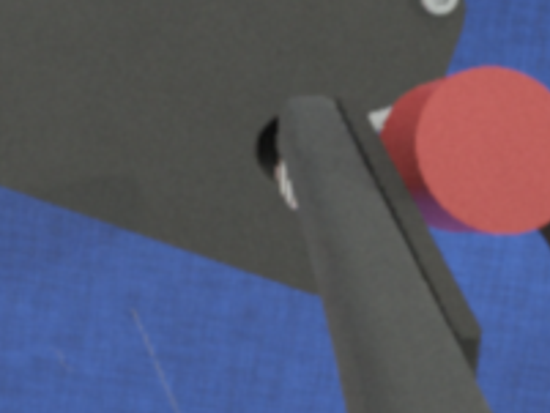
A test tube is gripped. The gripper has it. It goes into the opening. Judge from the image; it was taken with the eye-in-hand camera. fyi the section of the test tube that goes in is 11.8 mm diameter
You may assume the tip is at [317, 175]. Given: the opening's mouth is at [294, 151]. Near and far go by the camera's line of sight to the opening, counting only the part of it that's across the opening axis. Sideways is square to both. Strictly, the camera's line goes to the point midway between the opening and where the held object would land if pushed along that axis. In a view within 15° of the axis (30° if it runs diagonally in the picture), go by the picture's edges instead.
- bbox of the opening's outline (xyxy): [256, 113, 333, 189]
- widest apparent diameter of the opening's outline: 78 px
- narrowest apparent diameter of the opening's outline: 76 px
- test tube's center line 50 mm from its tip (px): [420, 160]
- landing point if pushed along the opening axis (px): [295, 137]
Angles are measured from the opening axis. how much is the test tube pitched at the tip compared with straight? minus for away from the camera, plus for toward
-14°
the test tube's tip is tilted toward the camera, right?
no
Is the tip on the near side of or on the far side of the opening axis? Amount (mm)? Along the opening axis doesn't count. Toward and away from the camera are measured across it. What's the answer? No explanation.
near side, 1.9 mm
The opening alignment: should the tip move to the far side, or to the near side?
far side
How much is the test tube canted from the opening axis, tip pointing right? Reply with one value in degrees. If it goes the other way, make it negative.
-11
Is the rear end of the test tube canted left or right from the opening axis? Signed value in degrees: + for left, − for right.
-11
